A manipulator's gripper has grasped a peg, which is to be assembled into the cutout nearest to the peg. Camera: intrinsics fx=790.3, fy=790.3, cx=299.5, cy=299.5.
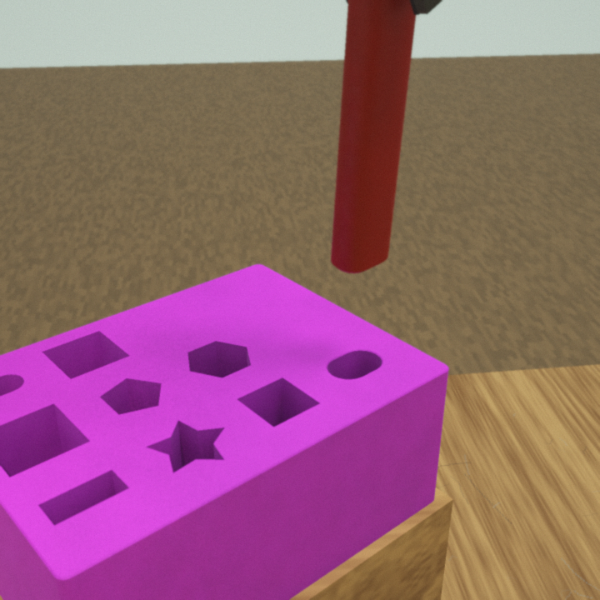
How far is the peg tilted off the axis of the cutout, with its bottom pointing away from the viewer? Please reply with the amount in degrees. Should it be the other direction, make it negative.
6
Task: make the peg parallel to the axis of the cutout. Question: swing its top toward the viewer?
No
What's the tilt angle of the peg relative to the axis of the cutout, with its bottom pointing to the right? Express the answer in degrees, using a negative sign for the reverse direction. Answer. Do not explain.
-2
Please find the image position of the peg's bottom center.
(359, 260)
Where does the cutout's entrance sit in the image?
(354, 363)
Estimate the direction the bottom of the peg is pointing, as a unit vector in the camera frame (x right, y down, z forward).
[-0.03, 0.82, 0.57]
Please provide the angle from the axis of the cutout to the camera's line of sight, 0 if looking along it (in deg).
57°
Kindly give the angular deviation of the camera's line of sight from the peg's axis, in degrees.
58°
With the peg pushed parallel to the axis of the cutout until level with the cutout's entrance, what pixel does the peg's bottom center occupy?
(354, 363)
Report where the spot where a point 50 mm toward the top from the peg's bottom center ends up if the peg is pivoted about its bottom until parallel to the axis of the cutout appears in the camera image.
(366, 86)
